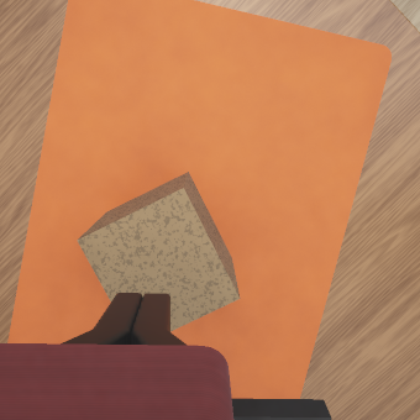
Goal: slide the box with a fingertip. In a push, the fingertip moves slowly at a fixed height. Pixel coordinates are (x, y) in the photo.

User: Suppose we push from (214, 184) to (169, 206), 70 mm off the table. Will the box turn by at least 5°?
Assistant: Yes.
